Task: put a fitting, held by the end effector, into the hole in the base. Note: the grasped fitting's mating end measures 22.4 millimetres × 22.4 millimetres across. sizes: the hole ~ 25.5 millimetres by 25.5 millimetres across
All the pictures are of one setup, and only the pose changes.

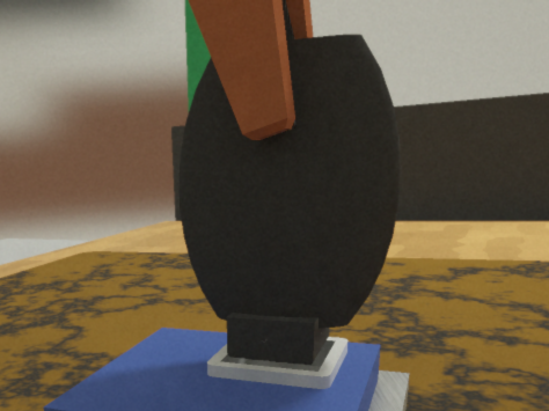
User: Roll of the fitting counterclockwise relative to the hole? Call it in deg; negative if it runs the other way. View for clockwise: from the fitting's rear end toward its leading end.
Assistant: 0
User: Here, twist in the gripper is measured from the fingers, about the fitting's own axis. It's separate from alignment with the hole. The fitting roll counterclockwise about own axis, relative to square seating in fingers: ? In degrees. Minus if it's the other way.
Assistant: 0
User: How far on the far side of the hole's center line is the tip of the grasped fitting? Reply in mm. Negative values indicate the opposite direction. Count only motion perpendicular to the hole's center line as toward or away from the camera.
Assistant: 0.0
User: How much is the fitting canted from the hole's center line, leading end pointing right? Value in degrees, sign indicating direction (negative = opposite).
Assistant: 0
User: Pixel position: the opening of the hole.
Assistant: (279, 350)

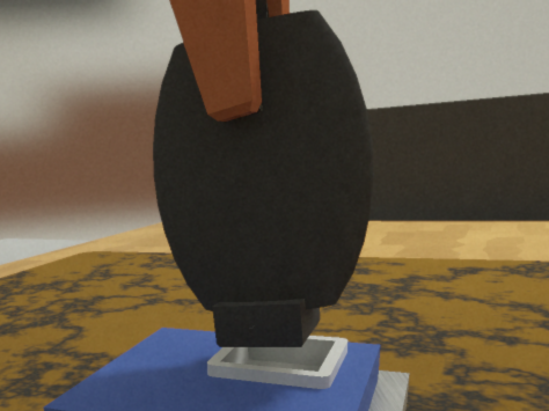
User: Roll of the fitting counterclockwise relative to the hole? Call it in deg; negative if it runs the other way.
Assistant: 0
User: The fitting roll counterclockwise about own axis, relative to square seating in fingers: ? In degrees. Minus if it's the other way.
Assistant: 0
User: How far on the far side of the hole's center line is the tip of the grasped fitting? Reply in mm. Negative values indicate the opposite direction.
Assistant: -2.1
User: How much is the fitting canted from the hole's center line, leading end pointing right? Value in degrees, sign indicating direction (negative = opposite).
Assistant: 5
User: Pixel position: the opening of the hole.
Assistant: (279, 350)

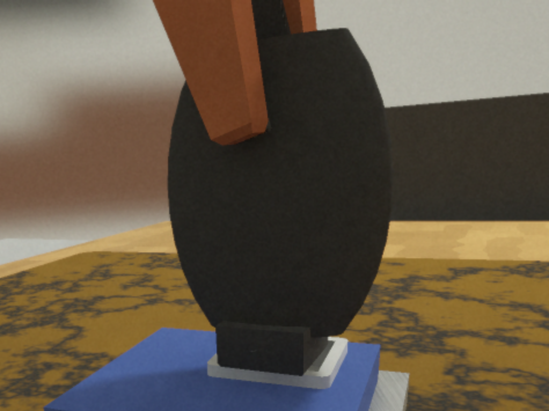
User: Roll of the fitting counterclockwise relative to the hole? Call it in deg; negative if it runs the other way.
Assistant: -5
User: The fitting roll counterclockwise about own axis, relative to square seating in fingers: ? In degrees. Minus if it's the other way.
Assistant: 7
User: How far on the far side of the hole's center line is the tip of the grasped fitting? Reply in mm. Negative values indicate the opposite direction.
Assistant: -6.9
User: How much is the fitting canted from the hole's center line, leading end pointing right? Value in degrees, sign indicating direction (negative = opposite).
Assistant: 1
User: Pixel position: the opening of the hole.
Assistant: (279, 350)

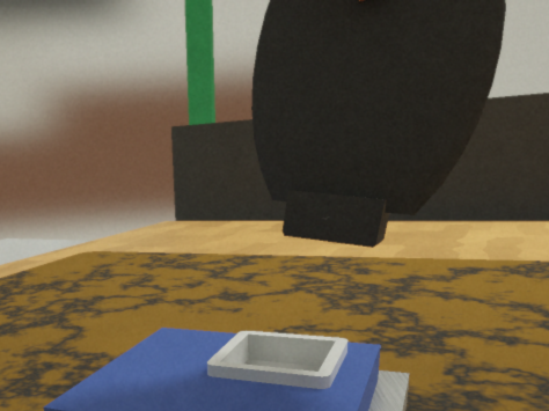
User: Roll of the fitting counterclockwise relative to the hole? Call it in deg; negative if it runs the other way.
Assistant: 0
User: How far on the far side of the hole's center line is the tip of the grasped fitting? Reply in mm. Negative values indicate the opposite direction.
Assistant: 4.4
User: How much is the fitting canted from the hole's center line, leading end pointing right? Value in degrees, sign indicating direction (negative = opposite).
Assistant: -8
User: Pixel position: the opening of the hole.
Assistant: (279, 350)

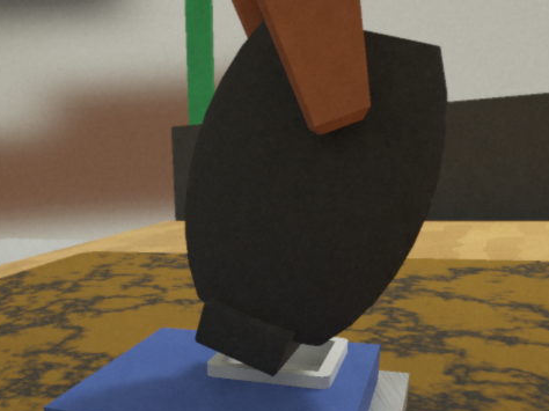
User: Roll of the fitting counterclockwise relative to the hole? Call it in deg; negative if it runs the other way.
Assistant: -4
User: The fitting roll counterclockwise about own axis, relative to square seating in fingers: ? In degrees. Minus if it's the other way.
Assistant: -22
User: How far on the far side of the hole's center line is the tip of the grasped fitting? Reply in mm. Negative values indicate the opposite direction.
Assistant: -6.7
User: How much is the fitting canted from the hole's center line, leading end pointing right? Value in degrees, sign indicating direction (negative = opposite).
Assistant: -16
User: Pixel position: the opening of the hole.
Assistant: (279, 350)
